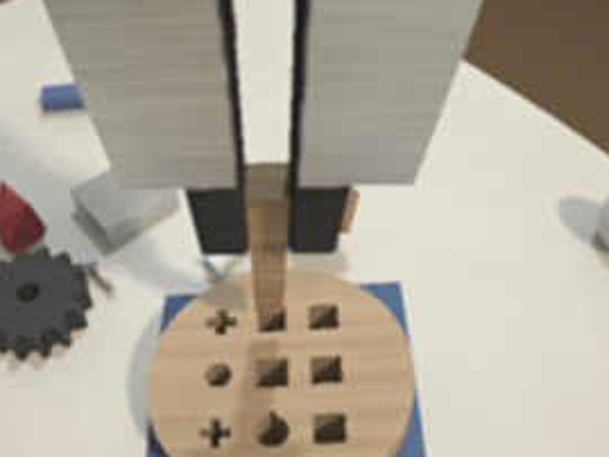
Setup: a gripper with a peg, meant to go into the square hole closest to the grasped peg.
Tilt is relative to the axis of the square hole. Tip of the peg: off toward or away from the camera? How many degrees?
Away, 18°
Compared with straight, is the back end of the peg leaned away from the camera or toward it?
Toward the camera
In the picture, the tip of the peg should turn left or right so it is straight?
right
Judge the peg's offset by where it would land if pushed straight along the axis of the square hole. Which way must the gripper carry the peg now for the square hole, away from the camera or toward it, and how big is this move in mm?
Away from the camera, 5 mm.
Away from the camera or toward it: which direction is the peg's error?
Toward the camera.
